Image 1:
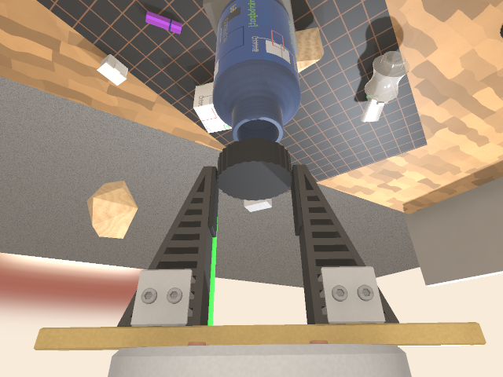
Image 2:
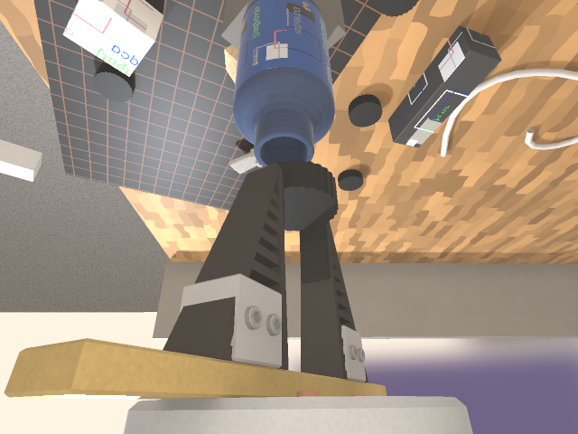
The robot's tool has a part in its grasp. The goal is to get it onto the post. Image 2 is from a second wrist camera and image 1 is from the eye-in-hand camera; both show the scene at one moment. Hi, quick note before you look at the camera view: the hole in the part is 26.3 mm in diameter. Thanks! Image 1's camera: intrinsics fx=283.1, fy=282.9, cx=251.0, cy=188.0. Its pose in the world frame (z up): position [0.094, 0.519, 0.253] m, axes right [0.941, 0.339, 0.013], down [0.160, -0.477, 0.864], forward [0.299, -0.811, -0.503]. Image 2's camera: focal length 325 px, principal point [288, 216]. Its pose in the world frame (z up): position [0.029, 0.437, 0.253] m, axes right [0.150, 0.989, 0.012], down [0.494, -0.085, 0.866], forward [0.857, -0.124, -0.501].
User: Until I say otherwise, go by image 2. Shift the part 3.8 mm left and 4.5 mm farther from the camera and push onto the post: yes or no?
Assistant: Yes. It's already straight, so go ahead.
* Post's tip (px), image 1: [257, 134]
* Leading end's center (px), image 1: [254, 161]
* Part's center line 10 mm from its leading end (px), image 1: [254, 180]
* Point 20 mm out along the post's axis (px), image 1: [258, 168]
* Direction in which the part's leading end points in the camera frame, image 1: [-0.02, -0.86, 0.50]
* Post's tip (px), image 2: [284, 154]
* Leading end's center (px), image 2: [294, 186]
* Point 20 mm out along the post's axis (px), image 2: [284, 193]
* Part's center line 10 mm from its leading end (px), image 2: [294, 208]
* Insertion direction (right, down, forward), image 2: [-0.01, -0.87, 0.50]
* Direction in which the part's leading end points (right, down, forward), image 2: [-0.02, -0.87, 0.50]
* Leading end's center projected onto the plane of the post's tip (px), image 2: [293, 146]
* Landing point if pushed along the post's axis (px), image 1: [253, 127]
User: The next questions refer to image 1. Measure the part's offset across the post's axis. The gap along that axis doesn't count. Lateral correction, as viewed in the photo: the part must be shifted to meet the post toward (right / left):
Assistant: Right
